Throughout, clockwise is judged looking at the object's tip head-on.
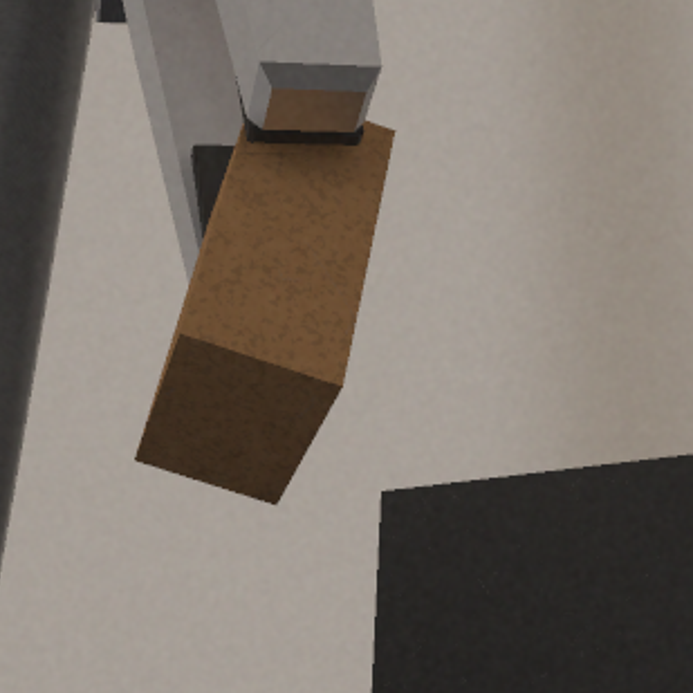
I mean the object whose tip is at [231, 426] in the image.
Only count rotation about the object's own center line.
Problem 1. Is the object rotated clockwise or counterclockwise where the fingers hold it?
clockwise
